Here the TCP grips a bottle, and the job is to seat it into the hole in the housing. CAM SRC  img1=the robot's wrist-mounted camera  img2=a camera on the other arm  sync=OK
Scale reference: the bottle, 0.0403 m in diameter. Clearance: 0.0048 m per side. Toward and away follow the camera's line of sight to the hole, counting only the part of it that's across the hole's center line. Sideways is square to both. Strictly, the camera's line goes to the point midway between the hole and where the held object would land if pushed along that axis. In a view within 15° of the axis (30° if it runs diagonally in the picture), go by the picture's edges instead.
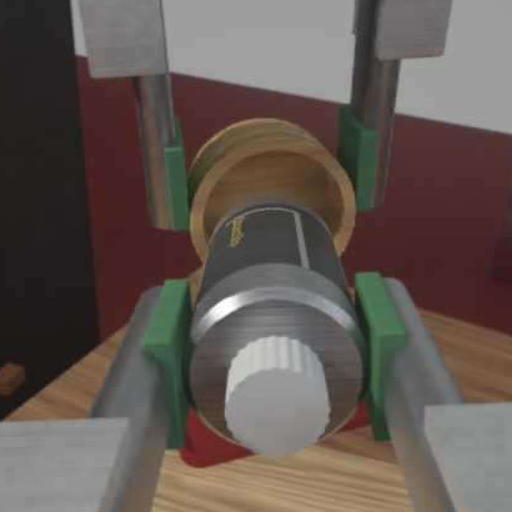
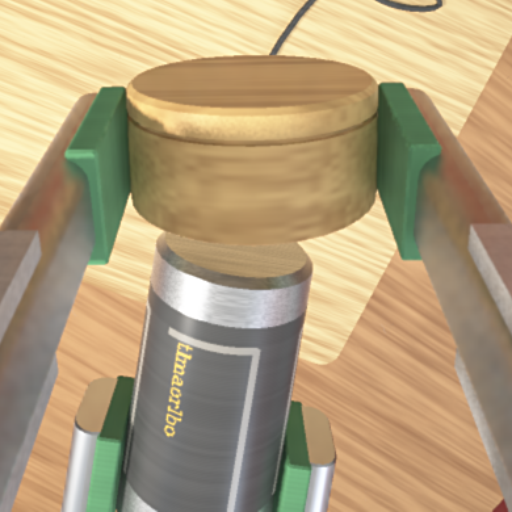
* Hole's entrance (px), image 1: [275, 220]
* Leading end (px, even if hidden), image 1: [271, 253]
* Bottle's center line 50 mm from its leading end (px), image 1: [274, 327]
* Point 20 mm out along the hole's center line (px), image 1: [287, 244]
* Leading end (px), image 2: [236, 244]
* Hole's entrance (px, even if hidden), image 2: [253, 188]
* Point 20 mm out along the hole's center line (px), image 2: [254, 265]
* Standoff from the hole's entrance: 16.6 mm
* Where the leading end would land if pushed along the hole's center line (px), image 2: [234, 182]
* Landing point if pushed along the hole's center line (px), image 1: [262, 233]
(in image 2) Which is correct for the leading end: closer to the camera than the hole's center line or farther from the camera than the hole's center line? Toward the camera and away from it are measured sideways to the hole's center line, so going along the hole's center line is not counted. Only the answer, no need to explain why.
Farther
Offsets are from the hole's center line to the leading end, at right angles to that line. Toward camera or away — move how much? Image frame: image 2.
4.5 mm toward the camera.
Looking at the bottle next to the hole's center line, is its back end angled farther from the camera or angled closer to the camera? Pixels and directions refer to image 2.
Closer
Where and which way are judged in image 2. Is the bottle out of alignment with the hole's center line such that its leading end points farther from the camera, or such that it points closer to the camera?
Farther
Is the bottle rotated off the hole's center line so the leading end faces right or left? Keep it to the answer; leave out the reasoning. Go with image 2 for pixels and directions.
Right
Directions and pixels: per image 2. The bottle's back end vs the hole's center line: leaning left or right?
Left
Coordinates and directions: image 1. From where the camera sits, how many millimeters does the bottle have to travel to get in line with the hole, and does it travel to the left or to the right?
5.9 mm, to the right
